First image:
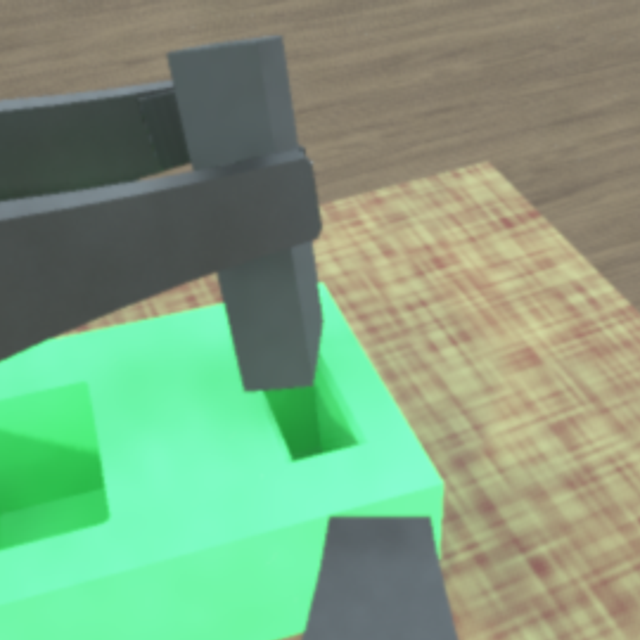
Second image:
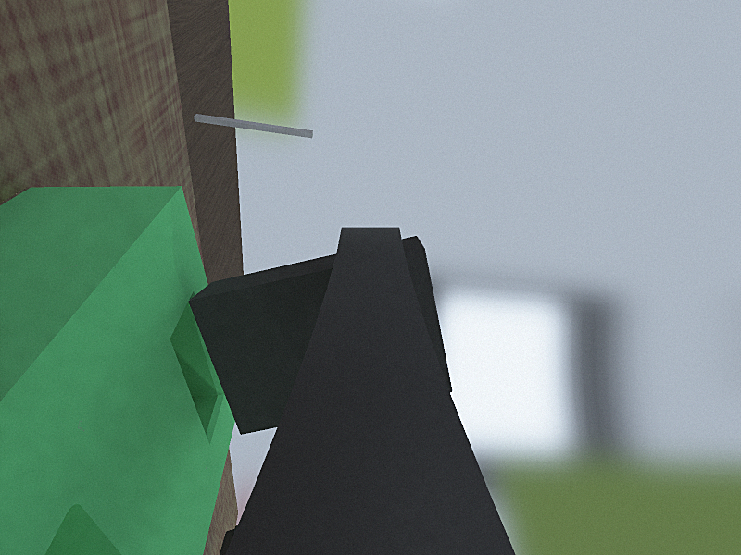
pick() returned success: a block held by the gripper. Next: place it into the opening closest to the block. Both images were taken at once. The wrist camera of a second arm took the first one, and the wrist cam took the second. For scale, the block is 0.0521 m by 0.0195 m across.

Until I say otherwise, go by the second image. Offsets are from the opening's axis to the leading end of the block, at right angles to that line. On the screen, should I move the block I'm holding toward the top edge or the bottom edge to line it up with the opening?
bottom
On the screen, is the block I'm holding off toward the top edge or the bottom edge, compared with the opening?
top
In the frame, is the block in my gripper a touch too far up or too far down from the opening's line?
up
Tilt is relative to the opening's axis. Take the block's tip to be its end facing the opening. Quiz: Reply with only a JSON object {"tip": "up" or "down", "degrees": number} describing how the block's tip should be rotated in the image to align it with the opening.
{"tip": "up", "degrees": 9}
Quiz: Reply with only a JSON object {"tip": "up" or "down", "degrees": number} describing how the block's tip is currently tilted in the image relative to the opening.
{"tip": "down", "degrees": 9}
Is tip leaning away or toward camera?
away
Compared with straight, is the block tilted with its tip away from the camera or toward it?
It's tilted with its tip away from the camera.
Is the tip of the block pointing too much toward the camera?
No
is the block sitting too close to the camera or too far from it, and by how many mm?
too close to the camera, 6.2 mm
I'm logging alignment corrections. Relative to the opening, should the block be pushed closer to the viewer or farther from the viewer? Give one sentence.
It should be pushed farther from the viewer.
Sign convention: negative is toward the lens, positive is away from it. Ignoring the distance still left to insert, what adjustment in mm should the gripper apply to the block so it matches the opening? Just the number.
6.2
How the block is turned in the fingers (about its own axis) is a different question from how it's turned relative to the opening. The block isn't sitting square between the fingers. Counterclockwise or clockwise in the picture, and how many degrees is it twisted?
Clockwise, 19°
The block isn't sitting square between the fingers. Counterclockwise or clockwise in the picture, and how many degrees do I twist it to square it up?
Counterclockwise, 19°
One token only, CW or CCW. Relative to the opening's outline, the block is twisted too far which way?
CW
